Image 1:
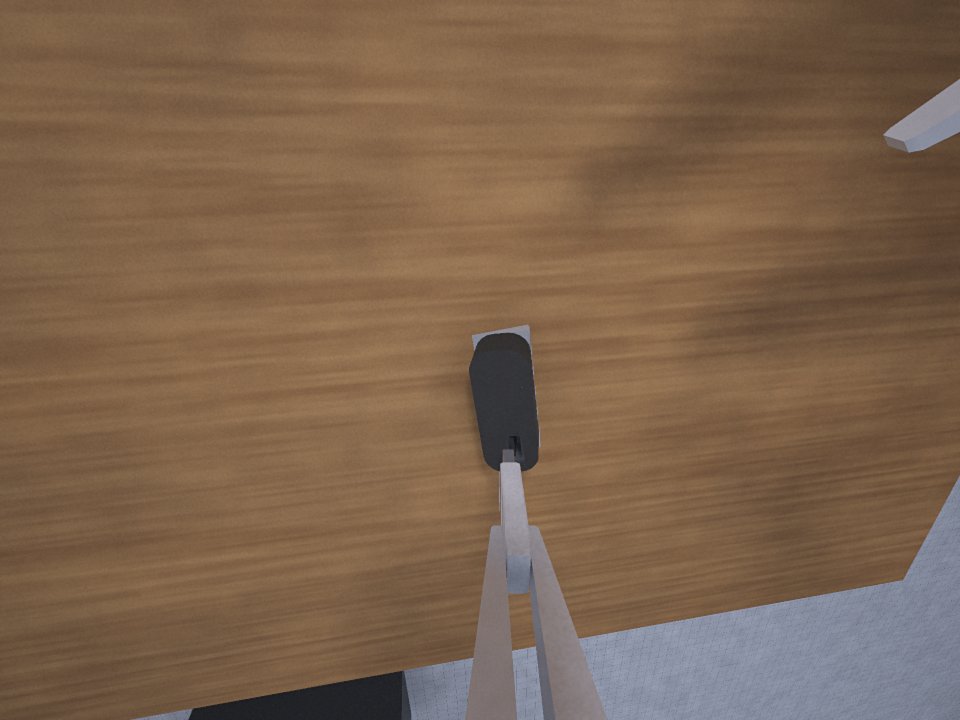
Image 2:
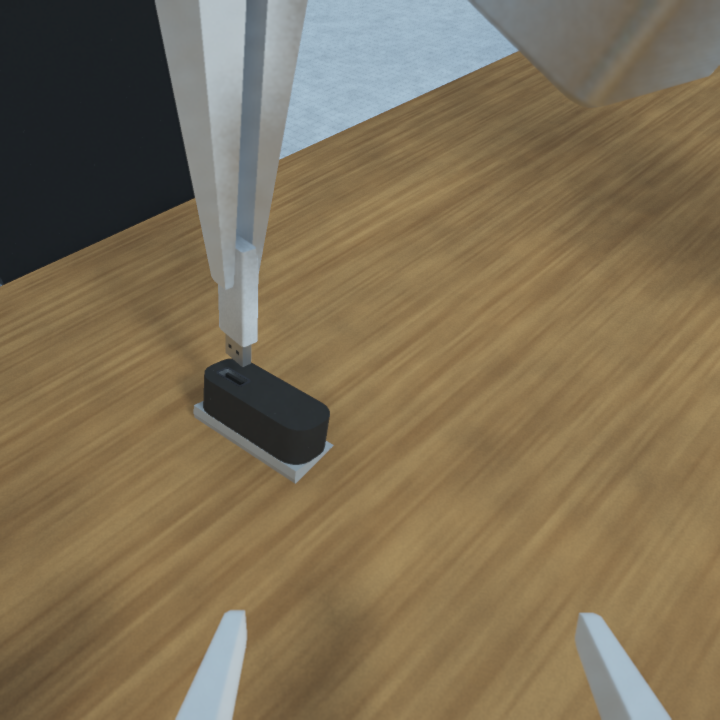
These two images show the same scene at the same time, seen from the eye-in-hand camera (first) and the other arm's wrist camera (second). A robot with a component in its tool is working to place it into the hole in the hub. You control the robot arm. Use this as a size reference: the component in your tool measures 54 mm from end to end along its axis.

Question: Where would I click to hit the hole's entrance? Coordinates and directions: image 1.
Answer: (515, 448)
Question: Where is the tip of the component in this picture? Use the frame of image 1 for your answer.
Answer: (507, 461)
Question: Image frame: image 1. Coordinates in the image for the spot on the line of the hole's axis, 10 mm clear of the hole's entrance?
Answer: (513, 464)
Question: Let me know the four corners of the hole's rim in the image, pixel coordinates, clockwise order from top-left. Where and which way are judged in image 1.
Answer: (507, 436), (519, 435), (522, 460), (510, 460)
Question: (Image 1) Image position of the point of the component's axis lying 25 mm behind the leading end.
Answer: (511, 504)
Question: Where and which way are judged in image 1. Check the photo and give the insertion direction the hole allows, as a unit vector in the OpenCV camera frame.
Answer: [0.13, -0.44, 0.89]
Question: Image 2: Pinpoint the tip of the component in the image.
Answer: (238, 358)
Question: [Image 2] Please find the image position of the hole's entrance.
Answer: (233, 376)
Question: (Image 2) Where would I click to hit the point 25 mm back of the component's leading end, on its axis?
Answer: (237, 308)
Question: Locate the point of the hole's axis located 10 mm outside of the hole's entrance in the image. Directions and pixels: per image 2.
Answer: (234, 356)
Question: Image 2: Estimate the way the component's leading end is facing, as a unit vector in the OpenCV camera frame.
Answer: [-0.11, 0.78, 0.62]
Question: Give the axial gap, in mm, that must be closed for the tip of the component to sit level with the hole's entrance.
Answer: 8 mm
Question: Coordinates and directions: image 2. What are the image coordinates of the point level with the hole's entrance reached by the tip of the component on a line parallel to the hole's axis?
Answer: (237, 373)
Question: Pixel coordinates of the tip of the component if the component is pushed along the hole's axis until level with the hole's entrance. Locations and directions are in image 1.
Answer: (508, 449)
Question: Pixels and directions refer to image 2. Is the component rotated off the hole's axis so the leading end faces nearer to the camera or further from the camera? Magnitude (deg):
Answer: 8° further
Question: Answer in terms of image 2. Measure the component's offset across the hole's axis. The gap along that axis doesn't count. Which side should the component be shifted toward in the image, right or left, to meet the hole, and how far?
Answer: Left, 2 mm
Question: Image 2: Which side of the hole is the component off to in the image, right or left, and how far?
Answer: Right, 2 mm
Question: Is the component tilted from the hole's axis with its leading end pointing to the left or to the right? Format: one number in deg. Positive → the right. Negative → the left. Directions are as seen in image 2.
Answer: 3
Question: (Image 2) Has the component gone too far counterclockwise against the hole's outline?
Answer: No
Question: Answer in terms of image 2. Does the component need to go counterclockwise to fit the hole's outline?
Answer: Yes
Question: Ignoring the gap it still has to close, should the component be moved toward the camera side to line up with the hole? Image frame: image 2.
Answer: Yes
